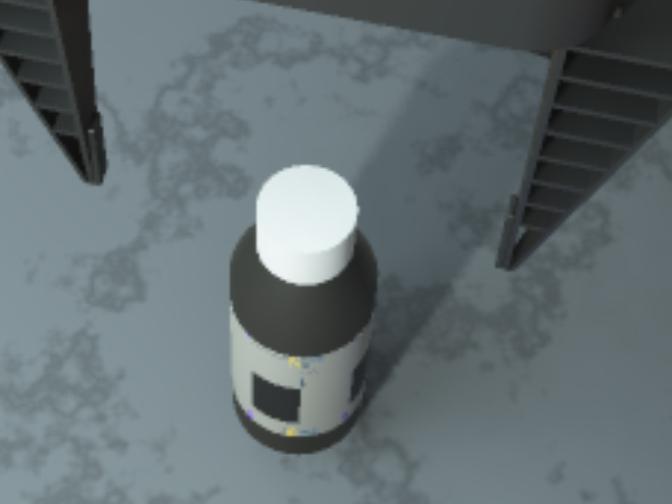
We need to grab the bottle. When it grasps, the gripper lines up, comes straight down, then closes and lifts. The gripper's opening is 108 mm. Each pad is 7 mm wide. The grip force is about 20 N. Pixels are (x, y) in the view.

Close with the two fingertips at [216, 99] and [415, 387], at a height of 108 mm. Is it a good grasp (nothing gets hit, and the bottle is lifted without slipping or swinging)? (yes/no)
yes
